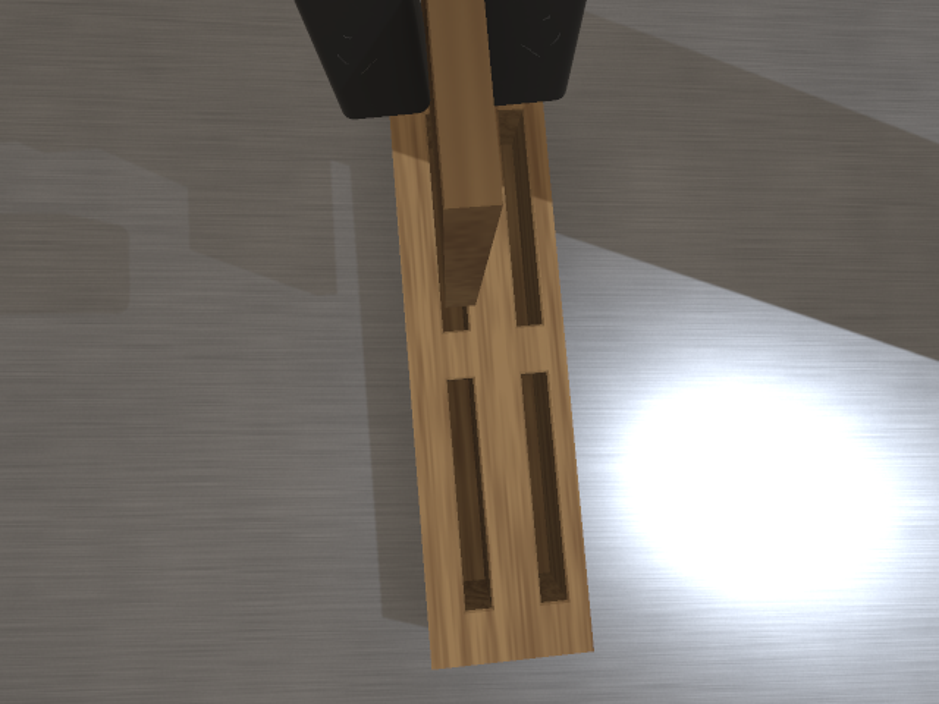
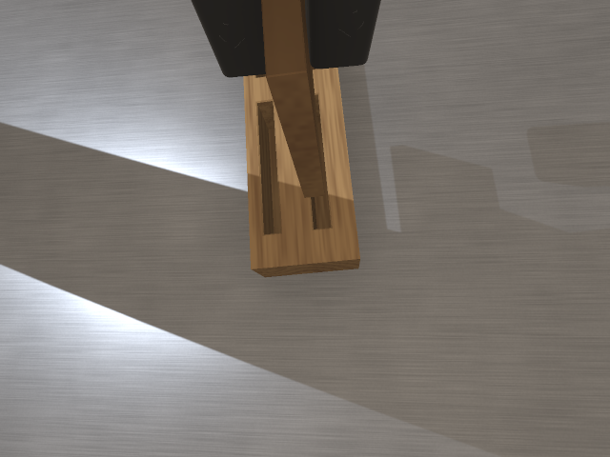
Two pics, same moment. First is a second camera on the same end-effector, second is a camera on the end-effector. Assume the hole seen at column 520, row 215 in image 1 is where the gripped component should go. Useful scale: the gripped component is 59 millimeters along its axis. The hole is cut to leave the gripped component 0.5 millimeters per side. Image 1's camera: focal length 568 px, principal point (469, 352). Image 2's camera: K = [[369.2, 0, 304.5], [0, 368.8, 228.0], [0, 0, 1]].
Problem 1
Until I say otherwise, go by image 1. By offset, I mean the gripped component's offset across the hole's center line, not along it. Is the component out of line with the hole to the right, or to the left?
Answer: left
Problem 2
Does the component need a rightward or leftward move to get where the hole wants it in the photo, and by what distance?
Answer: Rightward, 19.6 mm
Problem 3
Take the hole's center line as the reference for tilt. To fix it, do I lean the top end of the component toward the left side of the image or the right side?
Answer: Right side
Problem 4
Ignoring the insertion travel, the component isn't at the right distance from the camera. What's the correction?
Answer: Move it farther from the camera.
